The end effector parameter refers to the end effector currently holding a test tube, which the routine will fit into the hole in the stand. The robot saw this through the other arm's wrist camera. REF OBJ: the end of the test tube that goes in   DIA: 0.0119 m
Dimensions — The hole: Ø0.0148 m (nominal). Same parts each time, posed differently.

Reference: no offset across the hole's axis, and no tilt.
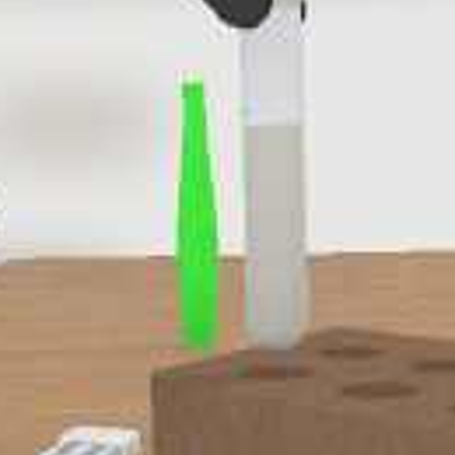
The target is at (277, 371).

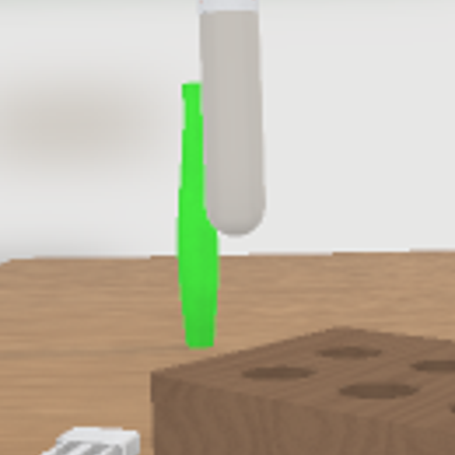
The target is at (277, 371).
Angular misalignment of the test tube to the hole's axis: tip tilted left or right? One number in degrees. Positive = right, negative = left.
1
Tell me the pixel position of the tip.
(236, 235)
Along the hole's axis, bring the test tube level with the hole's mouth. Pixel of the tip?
(239, 367)
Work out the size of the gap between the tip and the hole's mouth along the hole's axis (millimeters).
26.7 mm

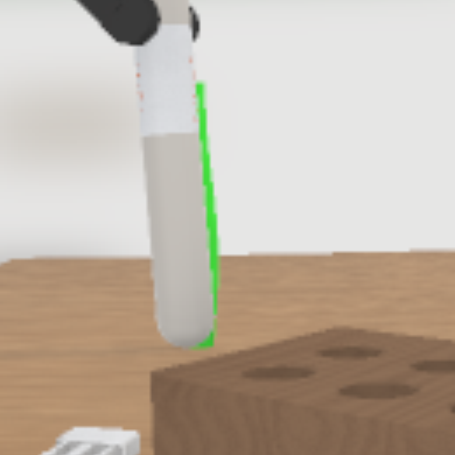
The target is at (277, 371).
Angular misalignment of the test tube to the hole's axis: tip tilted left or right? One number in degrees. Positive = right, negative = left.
3
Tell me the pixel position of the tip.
(187, 346)
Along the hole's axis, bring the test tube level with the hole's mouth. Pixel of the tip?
(188, 362)
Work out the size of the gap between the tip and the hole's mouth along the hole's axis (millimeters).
3.3 mm

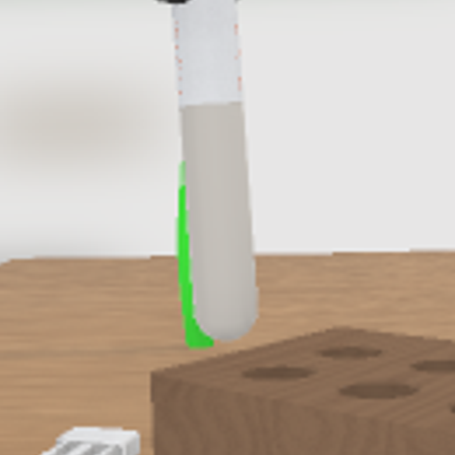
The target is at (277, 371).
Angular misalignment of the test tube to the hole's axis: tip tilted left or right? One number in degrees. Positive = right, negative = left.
3
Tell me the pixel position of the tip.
(227, 339)
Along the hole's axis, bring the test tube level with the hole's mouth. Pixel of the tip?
(228, 383)
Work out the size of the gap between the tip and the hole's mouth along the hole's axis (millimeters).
8.3 mm

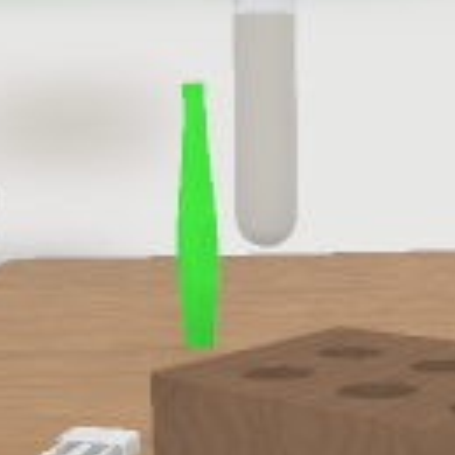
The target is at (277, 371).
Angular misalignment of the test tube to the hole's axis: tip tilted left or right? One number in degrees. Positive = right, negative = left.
-1
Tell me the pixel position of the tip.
(266, 246)
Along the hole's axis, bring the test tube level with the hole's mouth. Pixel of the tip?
(268, 376)
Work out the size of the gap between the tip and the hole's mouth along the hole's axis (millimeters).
25.2 mm

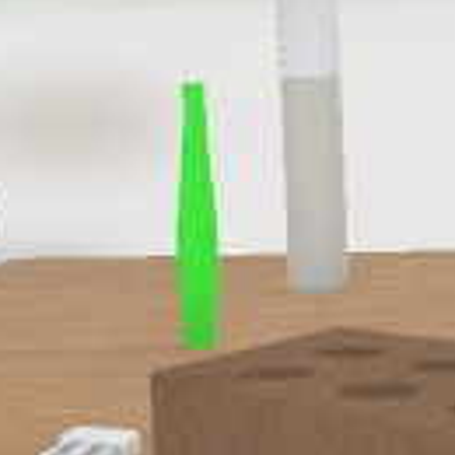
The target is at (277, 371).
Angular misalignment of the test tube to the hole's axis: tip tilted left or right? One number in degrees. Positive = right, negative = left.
1
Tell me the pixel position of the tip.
(318, 296)
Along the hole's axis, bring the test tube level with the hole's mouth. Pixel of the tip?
(319, 364)
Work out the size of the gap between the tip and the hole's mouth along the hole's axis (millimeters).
13.9 mm

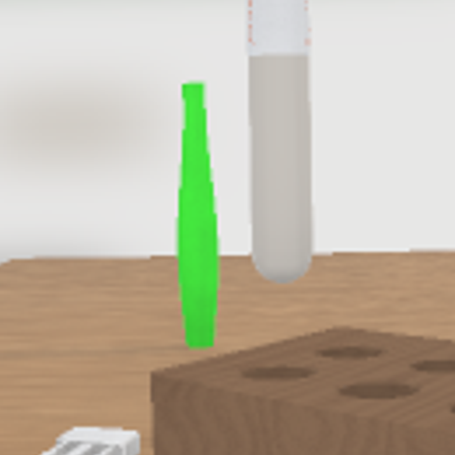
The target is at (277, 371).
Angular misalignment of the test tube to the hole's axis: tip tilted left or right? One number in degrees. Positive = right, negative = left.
0
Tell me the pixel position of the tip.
(282, 282)
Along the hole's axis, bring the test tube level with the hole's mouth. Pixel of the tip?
(283, 370)
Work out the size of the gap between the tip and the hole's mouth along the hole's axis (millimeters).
17.7 mm

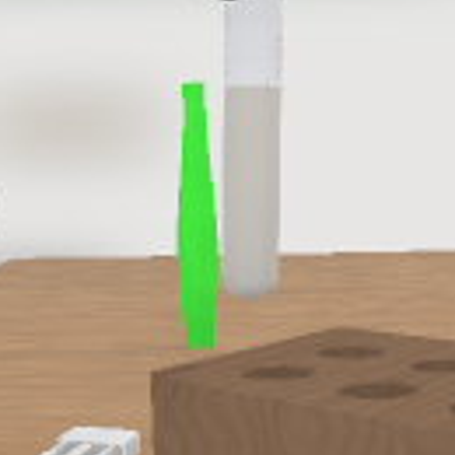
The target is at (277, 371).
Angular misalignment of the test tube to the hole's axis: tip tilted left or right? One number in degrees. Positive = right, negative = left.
-2
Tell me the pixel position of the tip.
(249, 299)
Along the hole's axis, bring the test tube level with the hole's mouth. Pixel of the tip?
(250, 357)
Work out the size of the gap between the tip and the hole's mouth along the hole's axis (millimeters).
12.5 mm
